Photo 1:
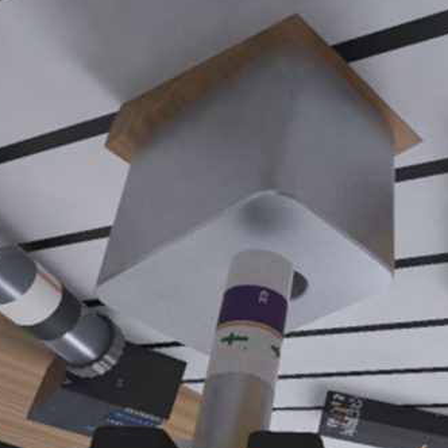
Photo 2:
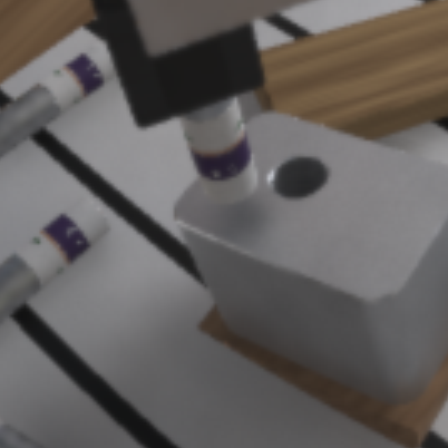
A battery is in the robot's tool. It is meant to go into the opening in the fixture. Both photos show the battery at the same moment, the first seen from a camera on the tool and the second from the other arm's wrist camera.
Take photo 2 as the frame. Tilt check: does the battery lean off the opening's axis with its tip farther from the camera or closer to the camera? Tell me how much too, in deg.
3° farther
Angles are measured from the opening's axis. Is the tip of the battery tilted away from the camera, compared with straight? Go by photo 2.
Yes
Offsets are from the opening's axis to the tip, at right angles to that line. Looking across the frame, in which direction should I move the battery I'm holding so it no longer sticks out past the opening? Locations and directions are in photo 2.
To the right.
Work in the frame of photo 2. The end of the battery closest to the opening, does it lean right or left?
It leans left.
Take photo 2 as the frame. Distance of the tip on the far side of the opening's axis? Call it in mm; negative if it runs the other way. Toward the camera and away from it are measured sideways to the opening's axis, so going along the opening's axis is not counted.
-1
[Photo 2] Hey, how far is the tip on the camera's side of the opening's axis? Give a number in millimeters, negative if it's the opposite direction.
1
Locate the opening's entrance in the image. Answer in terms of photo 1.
(277, 285)
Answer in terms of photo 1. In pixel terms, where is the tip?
(262, 265)
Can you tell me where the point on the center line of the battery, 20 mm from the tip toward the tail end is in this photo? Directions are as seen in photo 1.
(242, 375)
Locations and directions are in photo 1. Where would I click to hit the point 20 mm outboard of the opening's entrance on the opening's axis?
(266, 382)
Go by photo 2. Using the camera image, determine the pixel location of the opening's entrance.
(298, 176)
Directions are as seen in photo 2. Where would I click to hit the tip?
(230, 184)
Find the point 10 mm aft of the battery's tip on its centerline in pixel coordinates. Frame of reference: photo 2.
(219, 147)
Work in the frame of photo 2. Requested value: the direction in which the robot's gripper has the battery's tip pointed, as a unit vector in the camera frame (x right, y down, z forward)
[0.10, 0.76, 0.64]
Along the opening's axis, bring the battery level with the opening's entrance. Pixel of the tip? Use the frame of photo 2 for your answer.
(237, 201)
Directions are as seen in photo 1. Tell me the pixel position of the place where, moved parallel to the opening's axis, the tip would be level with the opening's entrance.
(265, 242)
